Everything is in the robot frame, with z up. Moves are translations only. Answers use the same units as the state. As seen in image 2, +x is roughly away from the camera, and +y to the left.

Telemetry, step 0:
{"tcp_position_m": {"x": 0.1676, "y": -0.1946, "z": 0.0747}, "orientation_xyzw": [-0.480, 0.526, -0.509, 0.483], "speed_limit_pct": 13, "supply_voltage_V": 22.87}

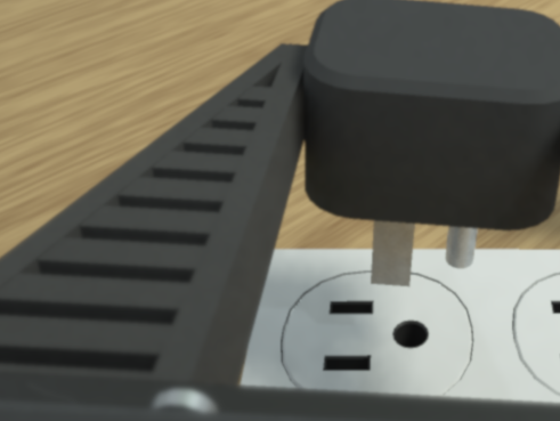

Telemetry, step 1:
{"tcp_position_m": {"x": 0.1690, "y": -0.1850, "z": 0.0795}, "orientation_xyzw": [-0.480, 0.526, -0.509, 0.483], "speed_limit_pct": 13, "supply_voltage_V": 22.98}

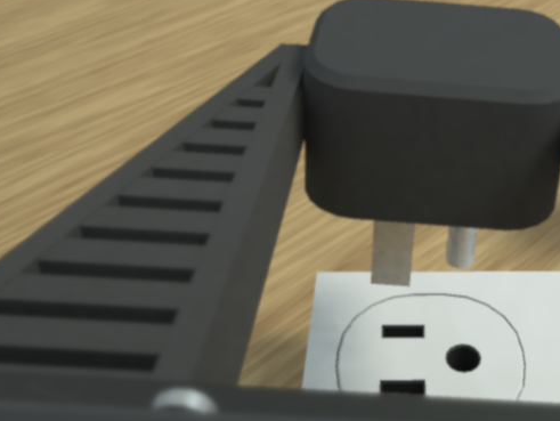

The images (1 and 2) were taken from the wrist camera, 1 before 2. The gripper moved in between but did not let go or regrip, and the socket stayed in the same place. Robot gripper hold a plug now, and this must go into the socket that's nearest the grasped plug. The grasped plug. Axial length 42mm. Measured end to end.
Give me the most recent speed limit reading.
13%
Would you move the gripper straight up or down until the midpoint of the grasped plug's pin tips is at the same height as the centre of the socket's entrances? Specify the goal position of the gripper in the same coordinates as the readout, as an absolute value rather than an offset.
{"x": 0.1690, "y": -0.1850, "z": 0.0549}
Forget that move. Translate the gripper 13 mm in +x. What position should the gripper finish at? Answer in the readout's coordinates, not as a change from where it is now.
{"x": 0.1820, "y": -0.1850, "z": 0.0795}
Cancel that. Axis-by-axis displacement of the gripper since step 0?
{"x": 0.0014, "y": 0.0096, "z": 0.0048}
